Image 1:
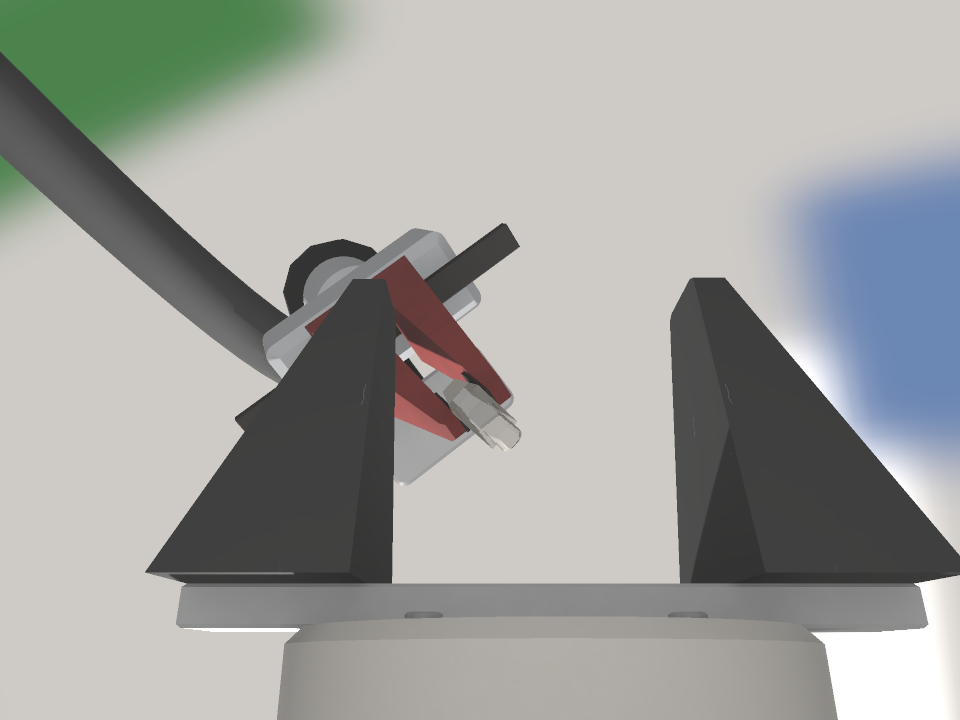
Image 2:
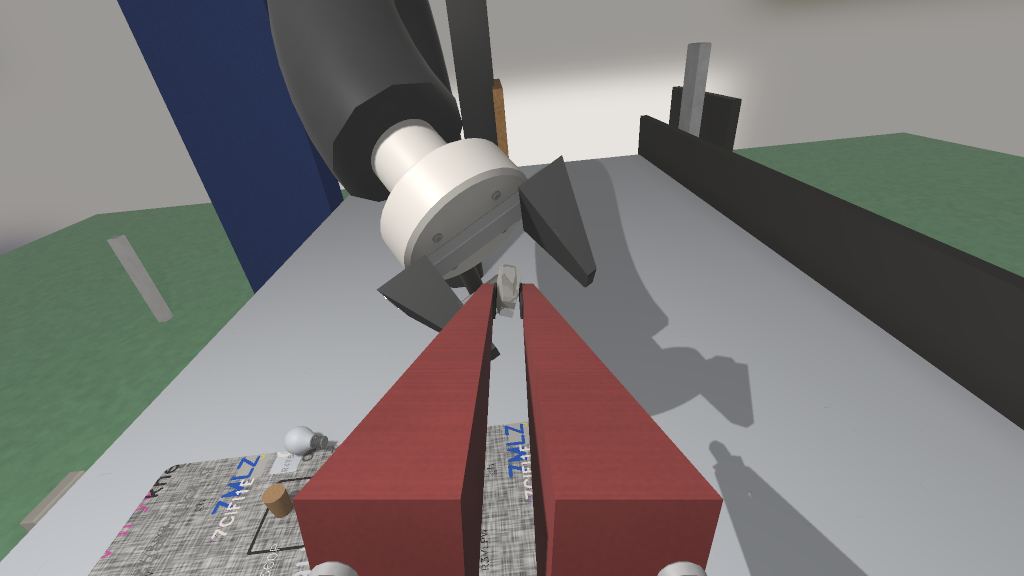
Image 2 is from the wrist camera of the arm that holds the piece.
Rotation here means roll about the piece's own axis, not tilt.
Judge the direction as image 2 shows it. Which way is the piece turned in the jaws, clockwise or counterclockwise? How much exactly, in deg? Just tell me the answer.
clockwise, 12°

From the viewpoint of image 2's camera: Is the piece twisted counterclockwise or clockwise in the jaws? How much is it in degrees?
clockwise, 12°

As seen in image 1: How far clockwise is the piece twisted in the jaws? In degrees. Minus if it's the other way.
-12
